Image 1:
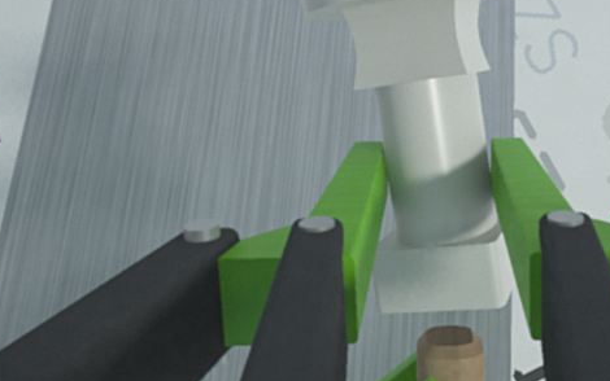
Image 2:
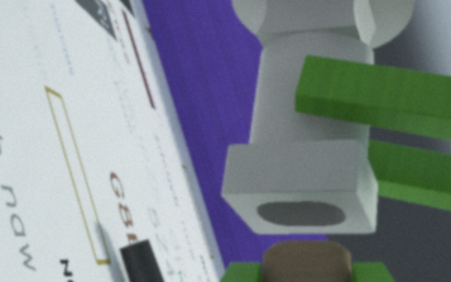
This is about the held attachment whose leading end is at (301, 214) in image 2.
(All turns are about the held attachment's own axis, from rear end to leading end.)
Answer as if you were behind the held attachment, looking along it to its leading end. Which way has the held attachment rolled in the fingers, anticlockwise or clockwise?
Clockwise
